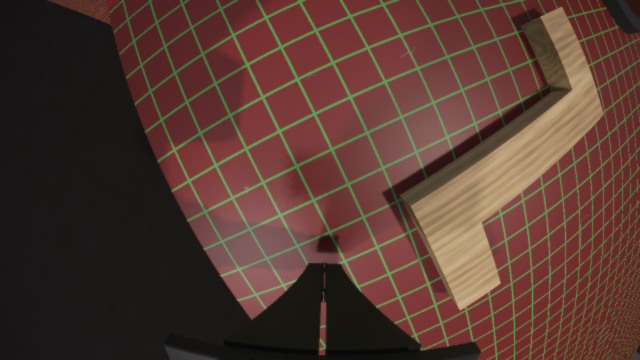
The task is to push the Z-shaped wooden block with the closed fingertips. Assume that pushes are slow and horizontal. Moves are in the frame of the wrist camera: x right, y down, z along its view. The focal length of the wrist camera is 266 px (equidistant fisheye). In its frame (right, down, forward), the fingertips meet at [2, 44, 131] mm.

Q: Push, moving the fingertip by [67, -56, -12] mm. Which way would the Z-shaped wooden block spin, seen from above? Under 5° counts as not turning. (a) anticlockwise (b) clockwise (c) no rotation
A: b

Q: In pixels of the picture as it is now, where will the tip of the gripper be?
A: [459, 156]

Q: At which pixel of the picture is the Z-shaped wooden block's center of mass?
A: [525, 148]

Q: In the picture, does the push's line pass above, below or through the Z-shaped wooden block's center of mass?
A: Above it

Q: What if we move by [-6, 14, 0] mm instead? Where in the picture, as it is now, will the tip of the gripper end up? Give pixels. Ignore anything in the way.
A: [312, 291]

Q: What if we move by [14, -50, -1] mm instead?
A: [352, 167]
